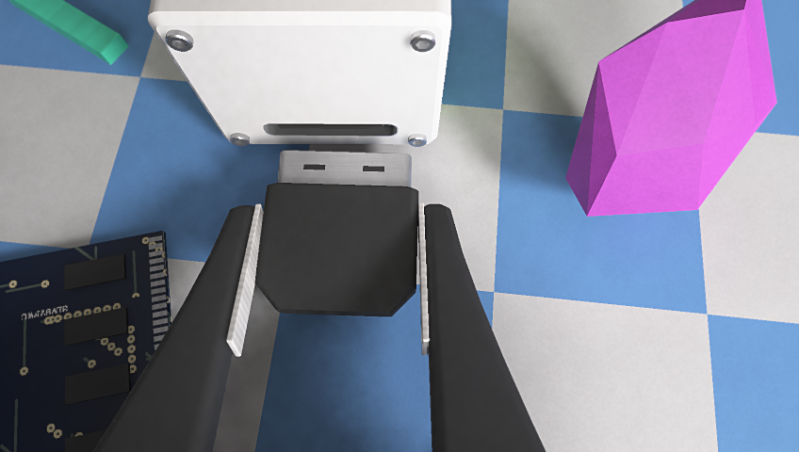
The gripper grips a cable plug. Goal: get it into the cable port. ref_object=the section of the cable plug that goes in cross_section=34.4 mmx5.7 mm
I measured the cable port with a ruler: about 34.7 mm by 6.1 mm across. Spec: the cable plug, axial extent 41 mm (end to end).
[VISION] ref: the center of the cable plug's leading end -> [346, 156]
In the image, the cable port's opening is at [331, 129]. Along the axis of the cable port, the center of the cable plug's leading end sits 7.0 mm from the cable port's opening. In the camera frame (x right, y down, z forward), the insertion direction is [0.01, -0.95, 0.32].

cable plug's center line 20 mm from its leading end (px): [341, 228]

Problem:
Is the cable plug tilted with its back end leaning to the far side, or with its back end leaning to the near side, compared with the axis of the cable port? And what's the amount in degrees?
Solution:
0.6° to the far side
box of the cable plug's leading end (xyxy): [280, 149, 411, 162]
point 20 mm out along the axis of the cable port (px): [327, 200]
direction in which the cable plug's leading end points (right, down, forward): [0.04, -0.95, 0.31]
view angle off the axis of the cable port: 61.3°

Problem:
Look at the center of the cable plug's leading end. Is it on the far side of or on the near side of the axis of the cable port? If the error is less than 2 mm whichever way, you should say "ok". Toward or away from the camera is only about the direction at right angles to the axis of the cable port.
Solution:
ok
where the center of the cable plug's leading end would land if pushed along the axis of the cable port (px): [347, 132]
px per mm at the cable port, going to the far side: 1.8
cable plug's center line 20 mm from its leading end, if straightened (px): [343, 228]

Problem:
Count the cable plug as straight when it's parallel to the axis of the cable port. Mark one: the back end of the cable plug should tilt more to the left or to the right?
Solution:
right

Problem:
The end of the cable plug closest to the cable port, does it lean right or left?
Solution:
It leans right.

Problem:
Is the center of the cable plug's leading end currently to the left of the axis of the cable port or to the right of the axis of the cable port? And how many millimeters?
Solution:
4.4 mm right

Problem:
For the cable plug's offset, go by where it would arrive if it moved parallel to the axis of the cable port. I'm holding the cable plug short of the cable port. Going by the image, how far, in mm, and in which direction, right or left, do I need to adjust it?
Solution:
4.4 mm, left
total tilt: 1.7°
